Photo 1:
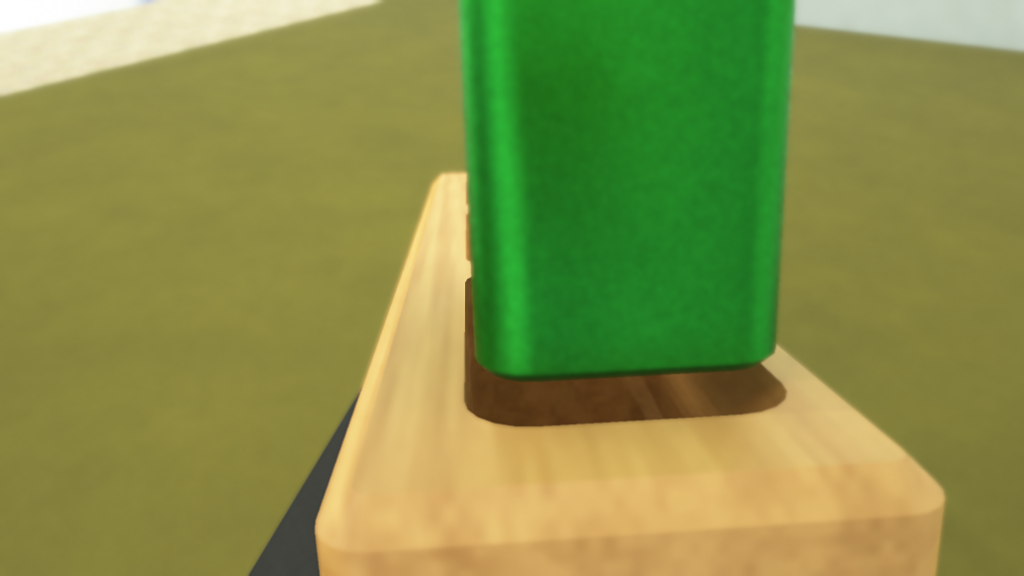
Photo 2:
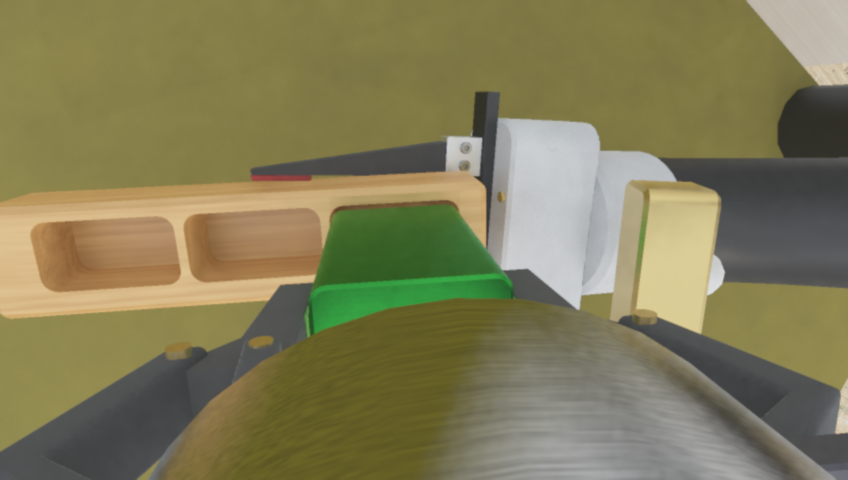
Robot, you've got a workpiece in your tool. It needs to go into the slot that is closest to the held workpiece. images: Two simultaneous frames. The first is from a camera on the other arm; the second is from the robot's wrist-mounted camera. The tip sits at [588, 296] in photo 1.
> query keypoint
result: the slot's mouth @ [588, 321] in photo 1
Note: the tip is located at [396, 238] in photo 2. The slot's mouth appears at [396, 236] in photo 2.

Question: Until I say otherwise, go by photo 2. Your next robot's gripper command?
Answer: It's lined up and straight, so push it straight in.
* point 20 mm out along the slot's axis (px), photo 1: [586, 131]
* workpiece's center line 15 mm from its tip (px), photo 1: [587, 153]
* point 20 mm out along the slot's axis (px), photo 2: [399, 251]
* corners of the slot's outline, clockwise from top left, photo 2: [327, 206], [459, 199], [460, 265], [333, 273]
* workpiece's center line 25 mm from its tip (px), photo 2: [400, 258]
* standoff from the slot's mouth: 2.8 mm
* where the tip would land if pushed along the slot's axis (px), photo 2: [396, 236]
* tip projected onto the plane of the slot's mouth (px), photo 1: [588, 321]
